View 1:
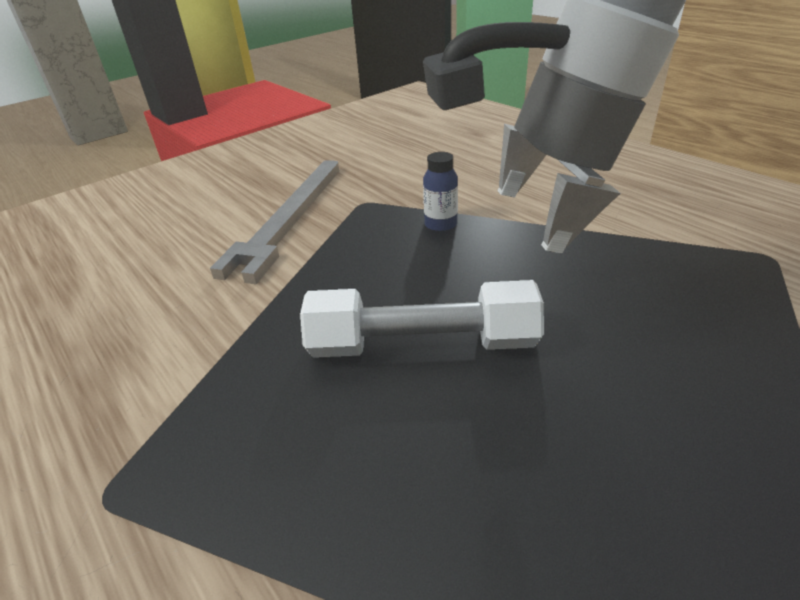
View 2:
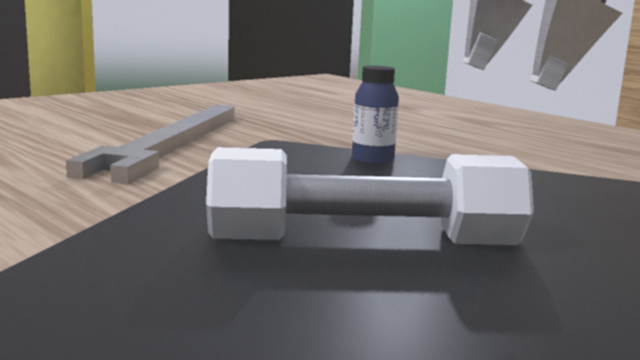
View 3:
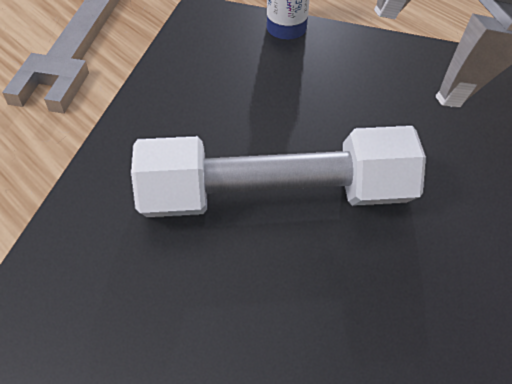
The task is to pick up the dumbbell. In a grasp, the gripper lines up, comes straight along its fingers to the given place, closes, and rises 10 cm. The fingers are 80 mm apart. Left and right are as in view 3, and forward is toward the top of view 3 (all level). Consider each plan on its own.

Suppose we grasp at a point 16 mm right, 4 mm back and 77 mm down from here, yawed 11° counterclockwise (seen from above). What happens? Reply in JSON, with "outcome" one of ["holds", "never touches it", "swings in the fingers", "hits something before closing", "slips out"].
{"outcome": "slips out"}

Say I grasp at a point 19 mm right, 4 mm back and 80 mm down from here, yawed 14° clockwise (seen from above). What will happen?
The fingers miss it, and close on air.

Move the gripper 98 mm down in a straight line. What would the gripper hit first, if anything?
The dumbbell

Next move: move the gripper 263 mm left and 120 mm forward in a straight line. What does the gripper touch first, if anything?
Nothing

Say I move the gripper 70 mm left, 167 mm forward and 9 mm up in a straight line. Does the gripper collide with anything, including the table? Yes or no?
No

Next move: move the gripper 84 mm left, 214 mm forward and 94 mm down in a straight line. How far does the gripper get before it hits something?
About 123 mm
